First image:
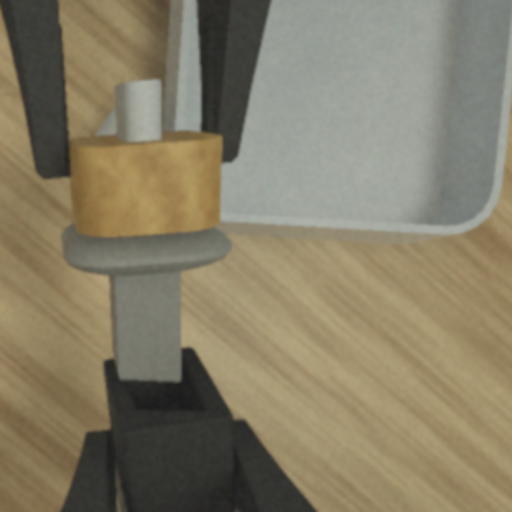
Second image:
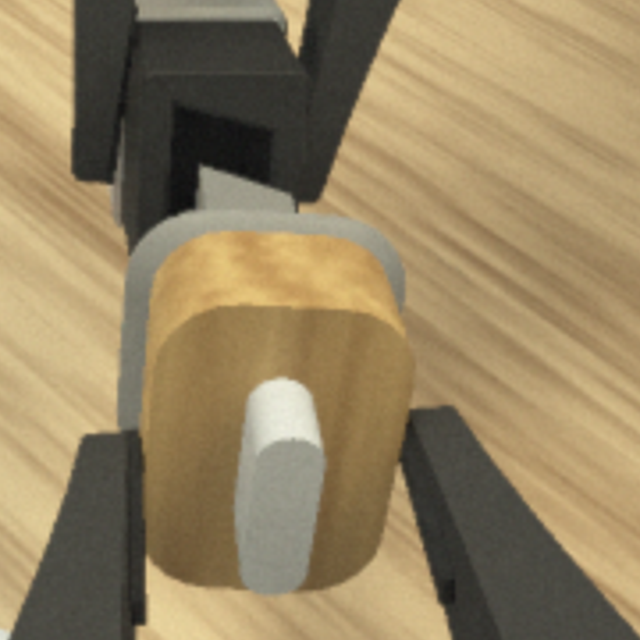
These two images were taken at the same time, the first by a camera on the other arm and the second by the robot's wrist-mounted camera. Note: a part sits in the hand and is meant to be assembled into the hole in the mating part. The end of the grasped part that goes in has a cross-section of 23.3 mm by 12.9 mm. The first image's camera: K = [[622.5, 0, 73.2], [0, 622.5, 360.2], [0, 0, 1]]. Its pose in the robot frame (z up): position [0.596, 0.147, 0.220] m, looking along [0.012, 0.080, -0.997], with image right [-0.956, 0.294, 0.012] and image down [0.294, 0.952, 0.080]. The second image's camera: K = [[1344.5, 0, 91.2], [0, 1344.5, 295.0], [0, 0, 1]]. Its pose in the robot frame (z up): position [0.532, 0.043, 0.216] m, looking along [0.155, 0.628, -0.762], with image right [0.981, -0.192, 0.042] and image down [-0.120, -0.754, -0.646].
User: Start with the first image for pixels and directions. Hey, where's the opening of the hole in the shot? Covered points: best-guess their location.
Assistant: [161, 384]

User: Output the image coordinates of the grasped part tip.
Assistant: [143, 364]

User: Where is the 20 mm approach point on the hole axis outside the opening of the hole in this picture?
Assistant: [154, 301]

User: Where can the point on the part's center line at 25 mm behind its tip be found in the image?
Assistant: [140, 257]

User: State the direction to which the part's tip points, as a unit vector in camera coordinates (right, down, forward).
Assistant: [0.07, 0.92, 0.38]

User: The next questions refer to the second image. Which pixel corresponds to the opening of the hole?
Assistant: [219, 190]

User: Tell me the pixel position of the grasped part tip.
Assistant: [238, 238]

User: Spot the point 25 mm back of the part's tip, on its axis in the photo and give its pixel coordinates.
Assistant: [253, 336]

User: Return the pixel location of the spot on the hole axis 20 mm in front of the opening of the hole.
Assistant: [241, 253]

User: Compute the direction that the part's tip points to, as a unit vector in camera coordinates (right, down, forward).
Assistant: [0.02, -0.53, 0.85]

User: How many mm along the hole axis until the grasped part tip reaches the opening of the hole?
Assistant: 2.5 mm

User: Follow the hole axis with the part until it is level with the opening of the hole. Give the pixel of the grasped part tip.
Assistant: [236, 230]

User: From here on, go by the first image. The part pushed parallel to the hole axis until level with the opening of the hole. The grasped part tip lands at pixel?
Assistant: [144, 373]

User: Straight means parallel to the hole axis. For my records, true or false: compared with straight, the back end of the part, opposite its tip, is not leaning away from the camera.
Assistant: False

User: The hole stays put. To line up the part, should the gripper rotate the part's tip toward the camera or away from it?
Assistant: Rotate the tip 4.2° away from the camera.

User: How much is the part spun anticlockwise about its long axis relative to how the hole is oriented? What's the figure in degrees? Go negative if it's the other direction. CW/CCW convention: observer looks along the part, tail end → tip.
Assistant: -1.5

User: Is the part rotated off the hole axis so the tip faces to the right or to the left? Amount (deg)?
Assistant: 3.3° left

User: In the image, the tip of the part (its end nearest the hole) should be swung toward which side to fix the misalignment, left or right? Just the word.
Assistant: right

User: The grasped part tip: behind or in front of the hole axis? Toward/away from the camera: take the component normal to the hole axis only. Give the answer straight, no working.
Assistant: Behind

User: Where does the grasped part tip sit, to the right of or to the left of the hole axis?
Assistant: Left

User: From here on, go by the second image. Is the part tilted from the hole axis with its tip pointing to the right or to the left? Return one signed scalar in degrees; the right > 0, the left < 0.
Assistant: 5.0
